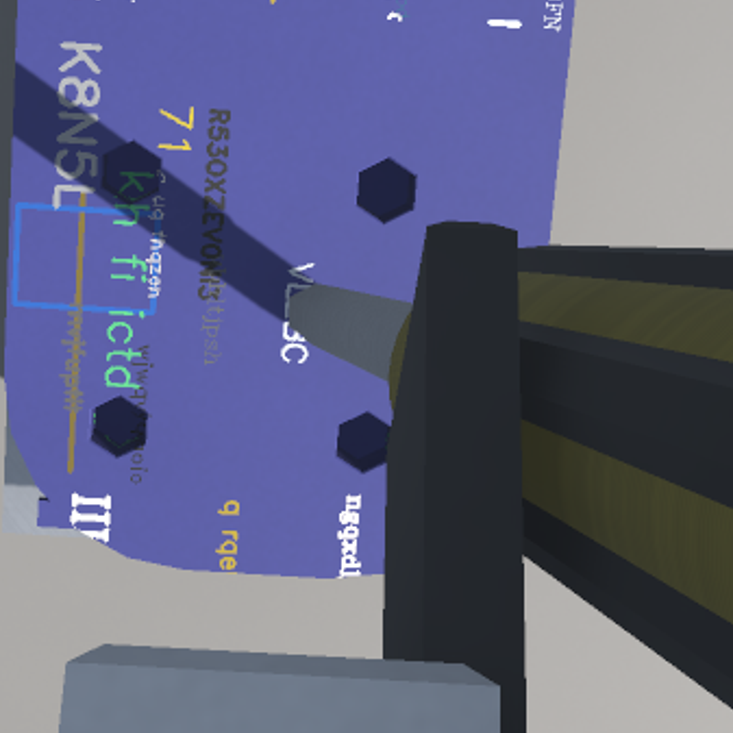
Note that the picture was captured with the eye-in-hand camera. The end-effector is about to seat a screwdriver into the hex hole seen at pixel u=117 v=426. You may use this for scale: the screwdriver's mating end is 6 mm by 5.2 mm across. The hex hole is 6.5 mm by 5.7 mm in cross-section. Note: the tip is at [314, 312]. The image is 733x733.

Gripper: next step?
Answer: Swing the screwdriver's back end 5° to the left and 7° toward the bottom of the picture, pivoting on its tip. Shift the screwdriver 20 mm to the left and 12 mm toward the bottom of the picture. Then push it straight in.
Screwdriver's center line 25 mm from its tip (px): [352, 325]
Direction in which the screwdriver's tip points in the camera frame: [-0.09, -0.10, 0.99]
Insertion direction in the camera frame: [-0.01, -0.22, 0.97]
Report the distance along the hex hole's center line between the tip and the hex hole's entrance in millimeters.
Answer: Unclear when looking along the axis: roughly 0 to 10 mm. A side view would settle it.
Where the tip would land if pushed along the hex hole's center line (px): [313, 309]
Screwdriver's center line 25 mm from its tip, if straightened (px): [327, 360]
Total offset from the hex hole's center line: 24 mm
